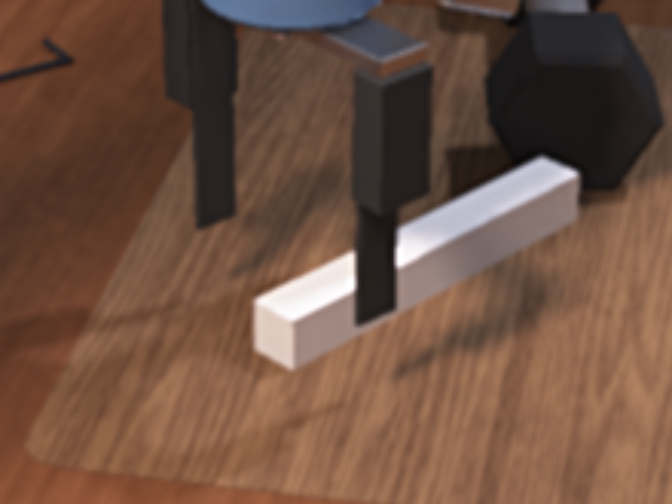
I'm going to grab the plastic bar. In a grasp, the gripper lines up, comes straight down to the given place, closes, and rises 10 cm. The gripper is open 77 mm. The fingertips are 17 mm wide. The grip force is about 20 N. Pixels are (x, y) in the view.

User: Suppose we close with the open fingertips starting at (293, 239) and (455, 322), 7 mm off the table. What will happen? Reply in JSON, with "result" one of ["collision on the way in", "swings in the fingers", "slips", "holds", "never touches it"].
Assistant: {"result": "holds"}
